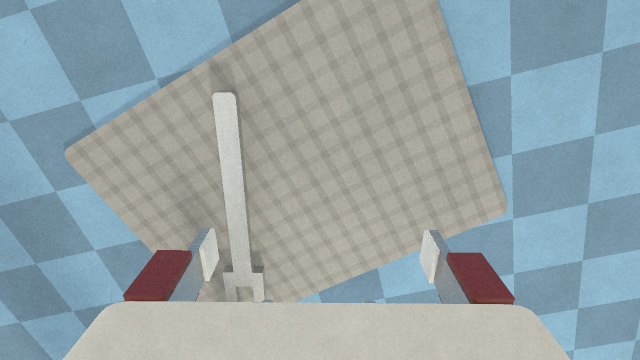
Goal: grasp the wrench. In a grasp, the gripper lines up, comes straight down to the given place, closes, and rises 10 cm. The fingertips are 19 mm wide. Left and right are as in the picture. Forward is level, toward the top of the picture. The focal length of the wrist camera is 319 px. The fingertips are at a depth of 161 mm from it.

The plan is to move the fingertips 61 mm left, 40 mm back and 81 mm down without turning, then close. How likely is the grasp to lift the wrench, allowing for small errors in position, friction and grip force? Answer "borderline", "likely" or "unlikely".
borderline

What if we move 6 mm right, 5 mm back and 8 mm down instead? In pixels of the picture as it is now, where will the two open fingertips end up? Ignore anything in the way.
(235, 243) and (427, 244)

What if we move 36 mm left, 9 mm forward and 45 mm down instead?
(178, 188) and (344, 190)
